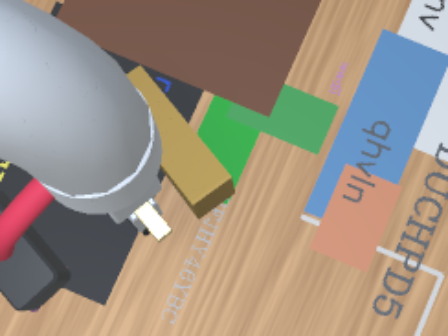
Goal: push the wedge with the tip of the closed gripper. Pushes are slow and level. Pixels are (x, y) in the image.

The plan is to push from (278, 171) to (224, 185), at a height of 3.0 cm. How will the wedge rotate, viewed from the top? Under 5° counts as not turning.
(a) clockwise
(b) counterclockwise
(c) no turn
a

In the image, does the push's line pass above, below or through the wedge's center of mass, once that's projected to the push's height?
Below it

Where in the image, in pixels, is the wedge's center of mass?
(180, 154)

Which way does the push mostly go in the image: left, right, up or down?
left
